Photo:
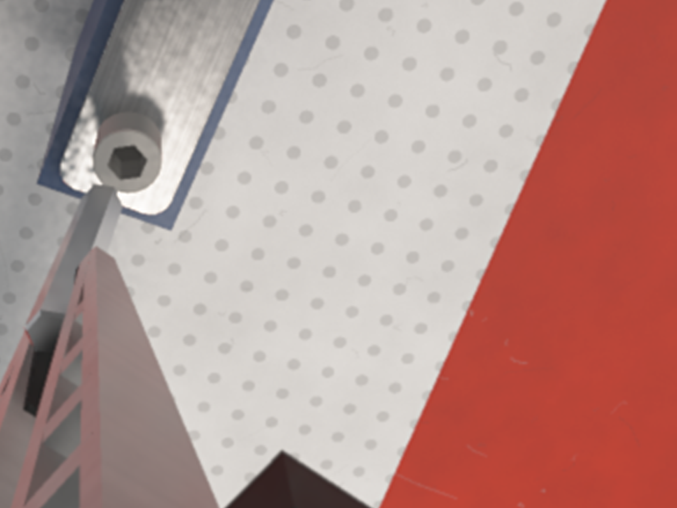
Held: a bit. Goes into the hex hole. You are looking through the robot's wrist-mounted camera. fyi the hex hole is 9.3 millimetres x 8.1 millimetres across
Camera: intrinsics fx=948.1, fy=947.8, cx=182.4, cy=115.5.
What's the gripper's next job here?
Tilt the bit's back end 6° right, pivoting on its tip. Twist it 17° counterclockwise, as seen from its back end. Shift the bit 5 mm right and 5 mm towards the camera. Then guide it straight in.
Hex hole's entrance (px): (127, 162)
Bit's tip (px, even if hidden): (102, 200)
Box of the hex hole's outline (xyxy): [107, 145, 146, 179]
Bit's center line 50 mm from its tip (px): (56, 319)
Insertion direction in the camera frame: [-0.03, -0.34, 0.94]
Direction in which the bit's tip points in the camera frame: [0.07, -0.31, 0.95]
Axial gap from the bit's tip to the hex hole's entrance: 11 mm
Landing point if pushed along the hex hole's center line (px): (105, 180)
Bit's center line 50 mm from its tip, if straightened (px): (87, 329)
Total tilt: 6°
